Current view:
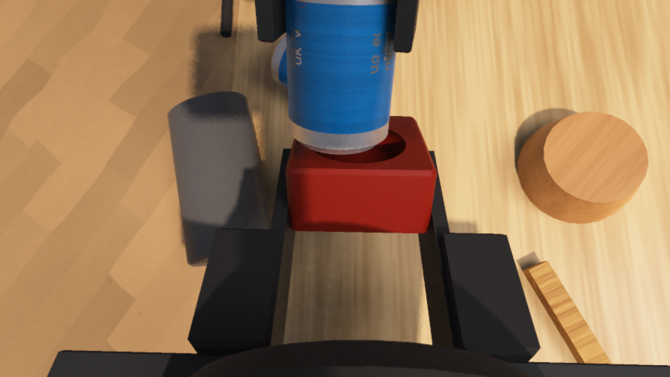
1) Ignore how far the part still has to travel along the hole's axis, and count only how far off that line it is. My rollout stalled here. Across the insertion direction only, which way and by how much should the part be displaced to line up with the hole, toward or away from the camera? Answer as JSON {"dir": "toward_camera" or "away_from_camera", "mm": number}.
{"dir": "away_from_camera", "mm": 5.3}

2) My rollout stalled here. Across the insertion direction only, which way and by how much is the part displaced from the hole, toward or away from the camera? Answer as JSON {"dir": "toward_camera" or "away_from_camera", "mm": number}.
{"dir": "toward_camera", "mm": 5.3}

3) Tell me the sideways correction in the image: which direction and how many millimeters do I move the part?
Right, 4.5 mm

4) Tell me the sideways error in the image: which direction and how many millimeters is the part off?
Left, 4.5 mm
